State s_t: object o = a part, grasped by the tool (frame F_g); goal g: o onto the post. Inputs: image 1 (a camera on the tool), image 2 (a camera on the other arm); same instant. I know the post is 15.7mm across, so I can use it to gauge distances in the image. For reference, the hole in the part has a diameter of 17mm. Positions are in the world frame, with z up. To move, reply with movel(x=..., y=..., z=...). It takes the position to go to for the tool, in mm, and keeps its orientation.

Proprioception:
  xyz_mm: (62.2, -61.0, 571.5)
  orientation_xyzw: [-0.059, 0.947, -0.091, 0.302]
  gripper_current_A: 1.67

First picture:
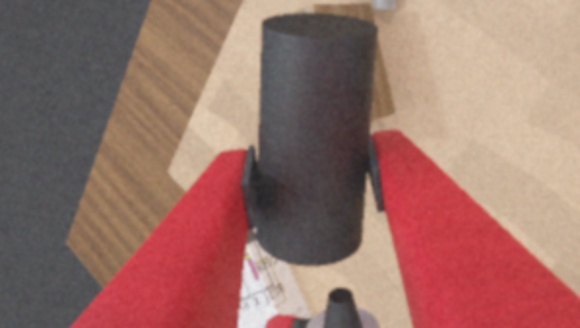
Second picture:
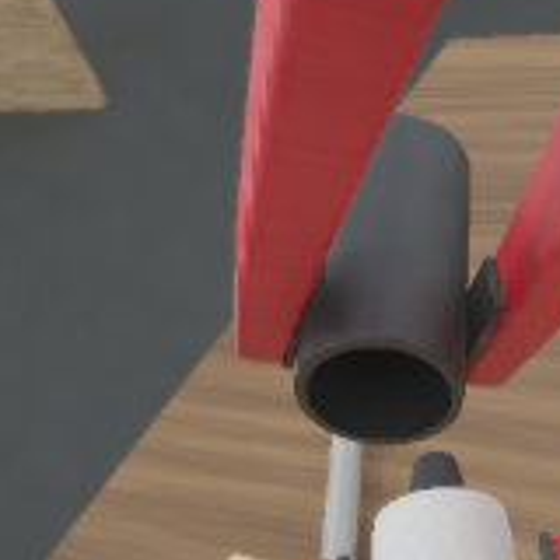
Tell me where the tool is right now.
(62.2, -61.0, 571.5)
